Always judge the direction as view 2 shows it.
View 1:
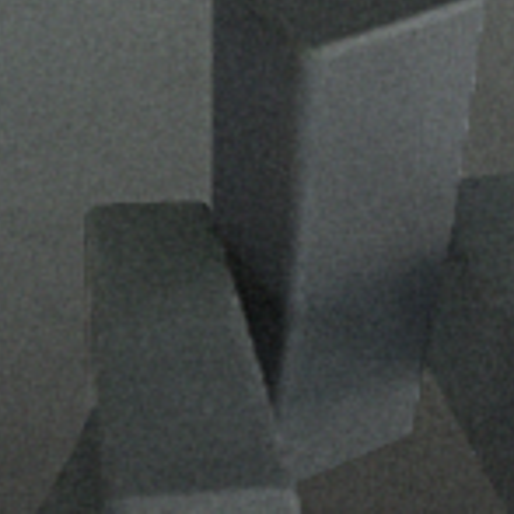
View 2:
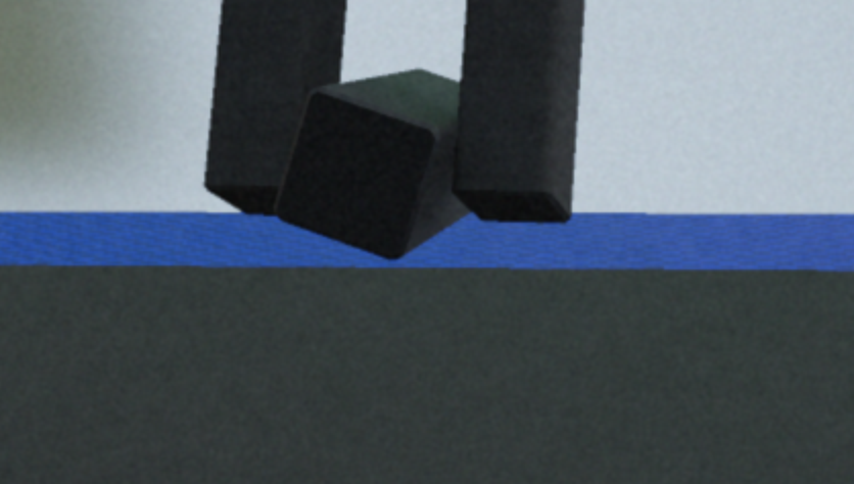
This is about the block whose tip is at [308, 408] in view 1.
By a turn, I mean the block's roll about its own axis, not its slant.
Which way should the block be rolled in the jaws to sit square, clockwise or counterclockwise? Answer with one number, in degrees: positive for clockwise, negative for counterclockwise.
-18
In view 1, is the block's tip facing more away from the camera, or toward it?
Away
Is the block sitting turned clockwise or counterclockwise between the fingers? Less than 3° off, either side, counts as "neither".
Clockwise
